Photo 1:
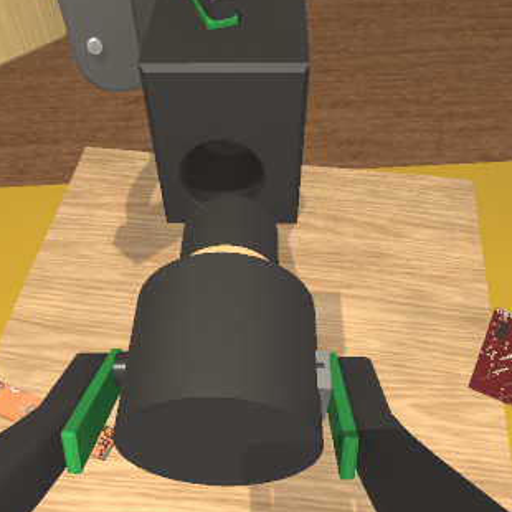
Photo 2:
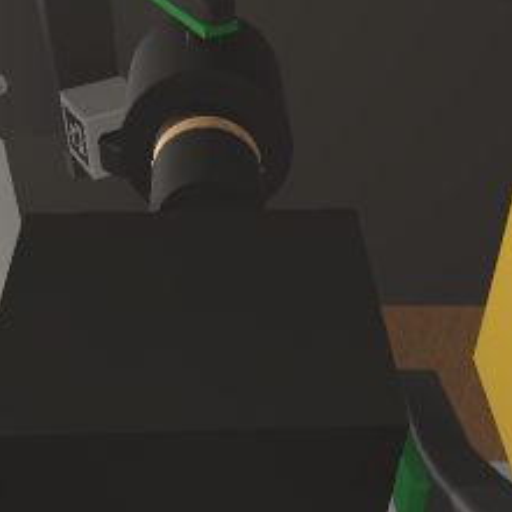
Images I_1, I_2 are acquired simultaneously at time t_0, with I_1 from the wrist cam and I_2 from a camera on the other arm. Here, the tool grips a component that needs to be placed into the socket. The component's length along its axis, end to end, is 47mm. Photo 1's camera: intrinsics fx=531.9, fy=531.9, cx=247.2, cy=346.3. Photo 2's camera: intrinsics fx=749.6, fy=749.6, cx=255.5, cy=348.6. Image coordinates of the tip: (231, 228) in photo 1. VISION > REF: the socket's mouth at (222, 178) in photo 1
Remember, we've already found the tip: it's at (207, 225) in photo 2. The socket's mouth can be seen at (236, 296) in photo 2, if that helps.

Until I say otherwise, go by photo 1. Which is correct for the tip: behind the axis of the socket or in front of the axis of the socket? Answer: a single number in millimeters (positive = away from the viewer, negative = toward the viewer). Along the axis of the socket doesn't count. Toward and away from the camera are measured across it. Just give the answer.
-4.0
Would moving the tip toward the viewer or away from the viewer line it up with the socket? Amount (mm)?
4.0 mm away
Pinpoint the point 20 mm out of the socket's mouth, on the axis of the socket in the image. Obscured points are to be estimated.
(217, 241)
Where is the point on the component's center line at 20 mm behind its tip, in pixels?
(226, 307)
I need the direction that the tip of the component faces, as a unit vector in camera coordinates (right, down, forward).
[0.02, -0.82, 0.57]
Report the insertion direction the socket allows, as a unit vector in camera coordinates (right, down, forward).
[0.03, -0.82, 0.57]
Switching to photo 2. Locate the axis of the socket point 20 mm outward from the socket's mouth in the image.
(231, 210)
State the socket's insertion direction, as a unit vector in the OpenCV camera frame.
[0.05, 0.71, -0.70]
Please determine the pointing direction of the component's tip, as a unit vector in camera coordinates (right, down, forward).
[0.05, 0.71, -0.71]
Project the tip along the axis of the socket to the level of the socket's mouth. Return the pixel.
(209, 313)
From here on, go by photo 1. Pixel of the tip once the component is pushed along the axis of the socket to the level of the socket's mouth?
(235, 164)
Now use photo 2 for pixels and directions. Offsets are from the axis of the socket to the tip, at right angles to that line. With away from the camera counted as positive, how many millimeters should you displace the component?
-3.0 mm
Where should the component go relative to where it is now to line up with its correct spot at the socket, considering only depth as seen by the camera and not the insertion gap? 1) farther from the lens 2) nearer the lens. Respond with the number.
2
